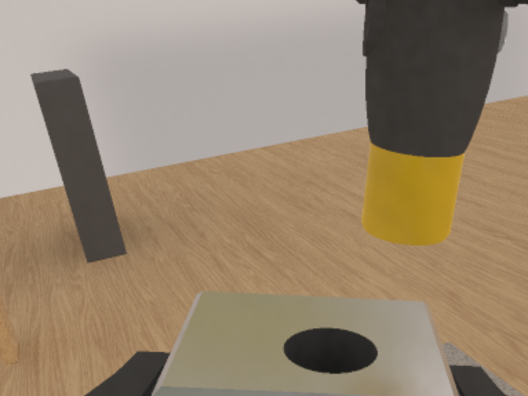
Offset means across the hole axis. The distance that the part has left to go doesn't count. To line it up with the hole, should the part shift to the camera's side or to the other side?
the camera's side

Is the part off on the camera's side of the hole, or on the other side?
the other side

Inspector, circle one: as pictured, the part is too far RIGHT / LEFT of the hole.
Right

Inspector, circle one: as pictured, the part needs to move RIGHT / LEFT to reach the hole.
Left

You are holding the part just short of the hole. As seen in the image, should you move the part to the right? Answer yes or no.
No

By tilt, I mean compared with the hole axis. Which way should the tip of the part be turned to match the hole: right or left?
Right

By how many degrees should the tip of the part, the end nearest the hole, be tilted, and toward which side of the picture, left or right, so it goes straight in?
2° to the right

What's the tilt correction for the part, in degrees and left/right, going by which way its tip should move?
2° right

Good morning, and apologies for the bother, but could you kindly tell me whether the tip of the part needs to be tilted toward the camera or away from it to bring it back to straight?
Toward

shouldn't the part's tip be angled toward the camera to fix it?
yes

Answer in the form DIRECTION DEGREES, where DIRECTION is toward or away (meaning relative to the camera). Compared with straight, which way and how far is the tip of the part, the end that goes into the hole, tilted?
away 2
